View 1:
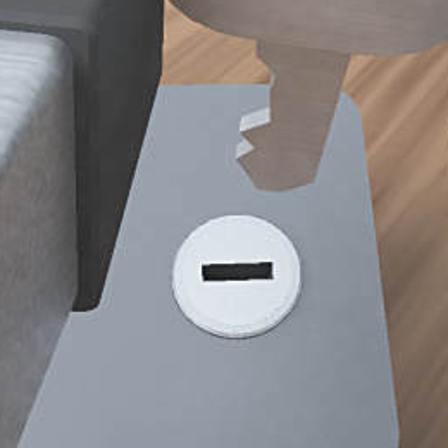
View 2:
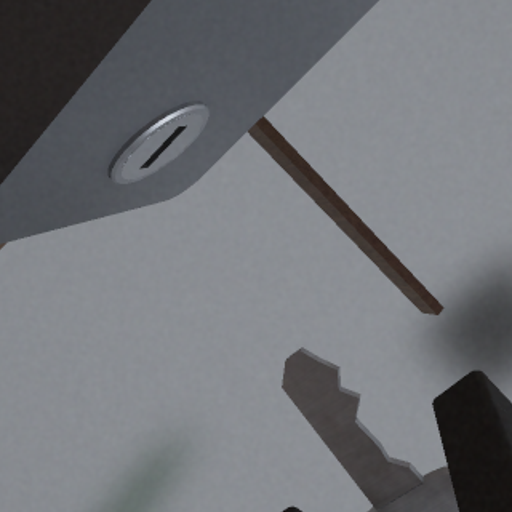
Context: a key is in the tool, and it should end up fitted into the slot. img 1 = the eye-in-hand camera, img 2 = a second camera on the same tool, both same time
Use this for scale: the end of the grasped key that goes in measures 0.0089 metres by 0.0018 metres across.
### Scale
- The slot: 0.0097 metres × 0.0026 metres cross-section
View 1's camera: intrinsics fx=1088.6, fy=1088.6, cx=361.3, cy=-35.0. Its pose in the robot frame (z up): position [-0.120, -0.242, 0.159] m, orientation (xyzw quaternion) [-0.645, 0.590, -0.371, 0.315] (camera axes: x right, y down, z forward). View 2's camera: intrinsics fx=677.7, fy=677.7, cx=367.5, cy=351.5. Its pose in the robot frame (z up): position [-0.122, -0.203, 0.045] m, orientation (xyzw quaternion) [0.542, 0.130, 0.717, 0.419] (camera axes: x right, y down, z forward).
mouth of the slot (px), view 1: (237, 272)
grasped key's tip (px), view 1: (269, 183)
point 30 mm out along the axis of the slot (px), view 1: (252, 160)
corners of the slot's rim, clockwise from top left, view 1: (201, 264), (272, 262), (273, 279), (202, 282)
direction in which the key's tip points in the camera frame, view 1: [-0.18, 0.64, 0.74]
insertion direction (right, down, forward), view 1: [-0.14, 0.64, 0.75]
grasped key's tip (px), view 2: (293, 353)
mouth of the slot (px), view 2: (162, 147)
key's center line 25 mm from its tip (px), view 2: (392, 483)
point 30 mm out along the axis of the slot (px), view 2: (288, 304)
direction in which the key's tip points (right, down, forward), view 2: [-0.59, -0.80, -0.13]
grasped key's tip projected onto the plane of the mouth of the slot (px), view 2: (133, 155)
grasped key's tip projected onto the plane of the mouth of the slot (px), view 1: (247, 317)

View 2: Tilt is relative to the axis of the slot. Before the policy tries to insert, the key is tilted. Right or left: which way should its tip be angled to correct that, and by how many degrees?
Left, 2 degrees

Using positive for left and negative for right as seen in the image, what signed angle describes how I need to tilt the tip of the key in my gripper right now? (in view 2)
2°

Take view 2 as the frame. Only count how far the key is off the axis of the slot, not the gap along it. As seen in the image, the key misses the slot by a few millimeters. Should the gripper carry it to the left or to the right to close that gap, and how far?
To the right, 4.1 mm

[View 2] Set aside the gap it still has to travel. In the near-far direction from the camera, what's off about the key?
It's too near the camera.

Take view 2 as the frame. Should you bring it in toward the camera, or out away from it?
Out away from it

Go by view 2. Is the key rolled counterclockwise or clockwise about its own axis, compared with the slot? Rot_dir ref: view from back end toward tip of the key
clockwise

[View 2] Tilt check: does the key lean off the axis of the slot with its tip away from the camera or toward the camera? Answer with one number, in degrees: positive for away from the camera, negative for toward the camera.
-1
